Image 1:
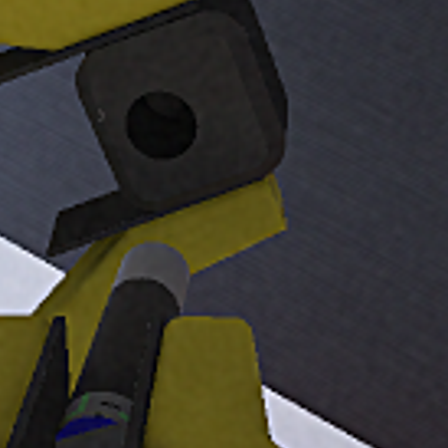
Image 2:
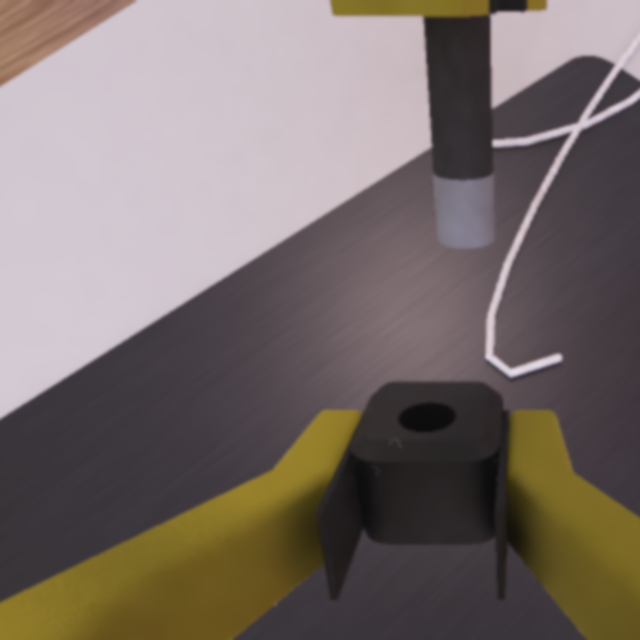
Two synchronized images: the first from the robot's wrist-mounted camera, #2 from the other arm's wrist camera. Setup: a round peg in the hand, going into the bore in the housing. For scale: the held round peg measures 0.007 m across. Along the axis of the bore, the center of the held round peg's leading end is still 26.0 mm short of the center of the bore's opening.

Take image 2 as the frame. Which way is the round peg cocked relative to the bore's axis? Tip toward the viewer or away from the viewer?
away
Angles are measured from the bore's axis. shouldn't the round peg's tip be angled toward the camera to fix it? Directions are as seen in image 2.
yes
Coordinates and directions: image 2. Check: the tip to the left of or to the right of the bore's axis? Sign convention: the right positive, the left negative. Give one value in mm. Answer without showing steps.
+6.8
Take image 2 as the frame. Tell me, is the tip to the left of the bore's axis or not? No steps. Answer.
no
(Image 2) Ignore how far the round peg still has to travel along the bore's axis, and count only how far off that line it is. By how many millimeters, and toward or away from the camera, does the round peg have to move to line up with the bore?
1.5 mm away from the camera.
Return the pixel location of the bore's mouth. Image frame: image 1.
(161, 126)
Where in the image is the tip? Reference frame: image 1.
(155, 273)
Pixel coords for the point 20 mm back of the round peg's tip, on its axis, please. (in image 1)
(122, 375)
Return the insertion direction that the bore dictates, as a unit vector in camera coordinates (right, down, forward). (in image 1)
[0.01, -0.44, 0.90]
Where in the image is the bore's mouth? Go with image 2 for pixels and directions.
(427, 417)
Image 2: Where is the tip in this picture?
(466, 238)
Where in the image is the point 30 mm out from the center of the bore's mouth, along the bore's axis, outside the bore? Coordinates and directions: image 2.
(407, 203)
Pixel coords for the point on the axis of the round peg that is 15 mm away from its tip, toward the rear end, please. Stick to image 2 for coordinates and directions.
(460, 105)
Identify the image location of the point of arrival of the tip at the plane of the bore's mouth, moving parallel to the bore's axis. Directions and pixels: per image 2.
(475, 419)
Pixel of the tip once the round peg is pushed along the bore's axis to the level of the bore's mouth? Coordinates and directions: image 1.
(179, 180)
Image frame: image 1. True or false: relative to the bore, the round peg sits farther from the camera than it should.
True
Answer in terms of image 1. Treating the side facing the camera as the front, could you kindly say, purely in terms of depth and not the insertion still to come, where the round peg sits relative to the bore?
Behind it
